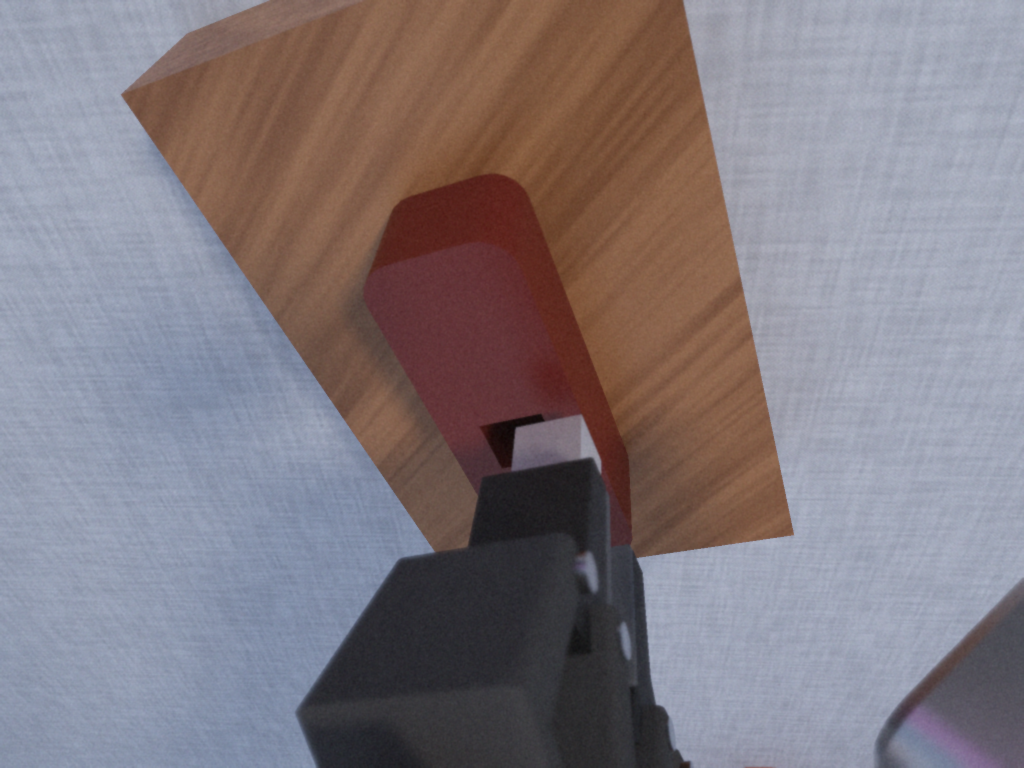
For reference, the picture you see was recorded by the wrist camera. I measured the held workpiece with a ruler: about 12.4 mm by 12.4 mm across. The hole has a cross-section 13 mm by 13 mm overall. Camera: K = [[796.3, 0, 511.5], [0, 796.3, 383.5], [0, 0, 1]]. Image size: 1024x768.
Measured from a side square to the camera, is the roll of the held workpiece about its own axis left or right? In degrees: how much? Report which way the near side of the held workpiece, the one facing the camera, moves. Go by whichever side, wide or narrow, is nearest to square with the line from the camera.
left, 20°
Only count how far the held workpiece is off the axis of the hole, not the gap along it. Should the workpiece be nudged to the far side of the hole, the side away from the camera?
Yes
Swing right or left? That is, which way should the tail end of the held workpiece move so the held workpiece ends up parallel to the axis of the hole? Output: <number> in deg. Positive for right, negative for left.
0
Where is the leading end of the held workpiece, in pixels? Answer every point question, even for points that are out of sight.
(559, 440)
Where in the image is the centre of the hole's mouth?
(520, 442)
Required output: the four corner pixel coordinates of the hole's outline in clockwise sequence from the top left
(479, 426), (541, 413), (561, 457), (501, 468)
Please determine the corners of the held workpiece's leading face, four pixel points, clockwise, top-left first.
(522, 426), (578, 415), (594, 454), (541, 464)
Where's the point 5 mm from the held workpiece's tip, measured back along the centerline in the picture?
(558, 460)
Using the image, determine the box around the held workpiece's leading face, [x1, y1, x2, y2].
[522, 415, 594, 464]
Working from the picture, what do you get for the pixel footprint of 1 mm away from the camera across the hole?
3.4
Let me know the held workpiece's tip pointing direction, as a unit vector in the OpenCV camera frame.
[0.08, -0.67, 0.74]
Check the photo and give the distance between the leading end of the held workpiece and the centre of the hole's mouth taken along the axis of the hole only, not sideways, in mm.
8.1 mm
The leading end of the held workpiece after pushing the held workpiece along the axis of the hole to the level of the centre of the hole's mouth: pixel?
(560, 410)
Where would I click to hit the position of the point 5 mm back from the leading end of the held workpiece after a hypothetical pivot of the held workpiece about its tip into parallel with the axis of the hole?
(558, 460)
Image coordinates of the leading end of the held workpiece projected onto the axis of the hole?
(517, 472)
